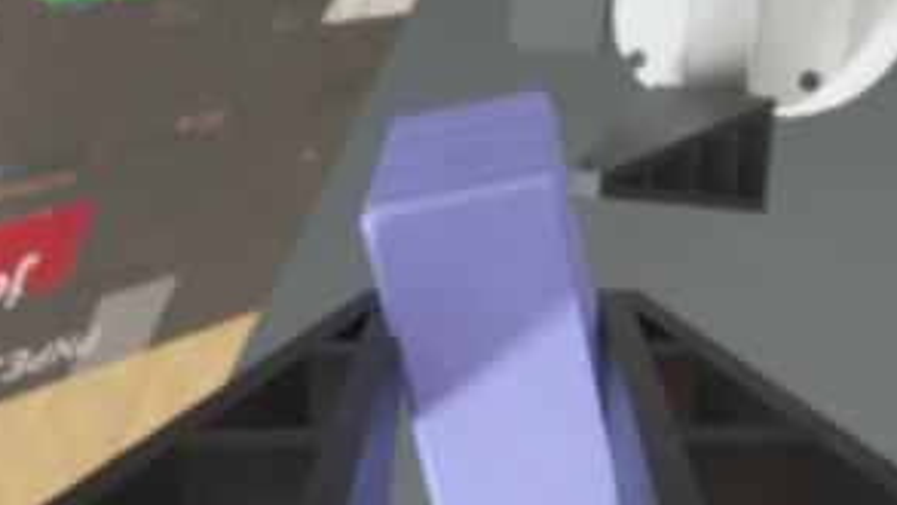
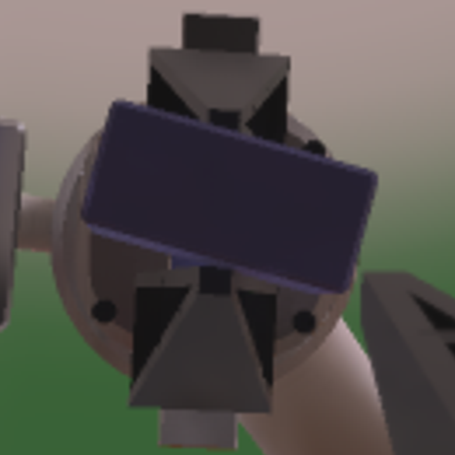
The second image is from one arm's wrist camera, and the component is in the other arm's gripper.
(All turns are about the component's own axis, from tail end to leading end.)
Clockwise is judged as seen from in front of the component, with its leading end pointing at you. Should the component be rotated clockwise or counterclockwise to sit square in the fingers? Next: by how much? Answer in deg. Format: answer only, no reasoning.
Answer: counterclockwise, 12°
